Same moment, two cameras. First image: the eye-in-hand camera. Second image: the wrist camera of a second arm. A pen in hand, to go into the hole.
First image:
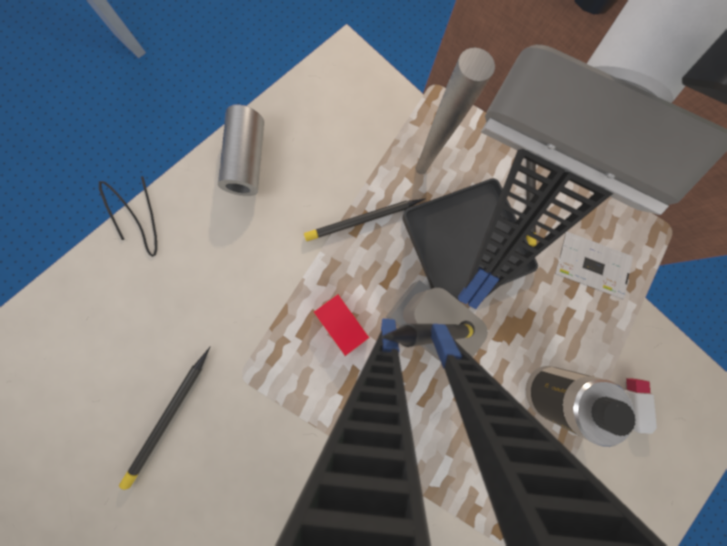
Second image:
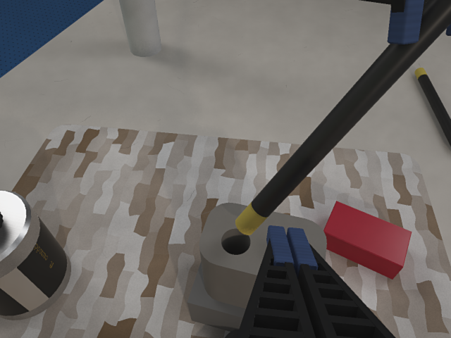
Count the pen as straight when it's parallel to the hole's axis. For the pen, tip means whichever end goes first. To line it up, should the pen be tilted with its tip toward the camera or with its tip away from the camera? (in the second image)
Tilt it 17° with its tip away from the camera.
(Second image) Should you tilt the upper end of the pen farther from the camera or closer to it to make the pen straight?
closer
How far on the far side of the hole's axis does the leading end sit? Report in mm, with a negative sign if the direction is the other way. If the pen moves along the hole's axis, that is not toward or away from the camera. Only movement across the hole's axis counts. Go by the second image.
+2.6
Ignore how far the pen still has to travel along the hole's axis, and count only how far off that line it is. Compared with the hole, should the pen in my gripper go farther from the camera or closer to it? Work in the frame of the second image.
It should go closer to the camera.
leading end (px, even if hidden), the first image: (466, 331)
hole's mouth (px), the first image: (466, 329)
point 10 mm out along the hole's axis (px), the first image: (471, 330)
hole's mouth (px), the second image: (235, 241)
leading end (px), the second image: (243, 227)
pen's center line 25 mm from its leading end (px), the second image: (274, 193)
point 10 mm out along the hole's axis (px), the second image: (236, 231)
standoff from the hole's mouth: 9.1 mm
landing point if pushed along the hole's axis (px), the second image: (242, 237)
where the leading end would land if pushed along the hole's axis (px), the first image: (461, 330)
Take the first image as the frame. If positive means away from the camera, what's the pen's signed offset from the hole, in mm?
-3.9 mm
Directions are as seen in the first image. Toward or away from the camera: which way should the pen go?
Away from the camera
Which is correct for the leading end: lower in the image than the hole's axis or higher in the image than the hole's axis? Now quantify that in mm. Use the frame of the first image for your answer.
1.3 mm lower
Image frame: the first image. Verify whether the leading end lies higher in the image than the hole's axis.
no
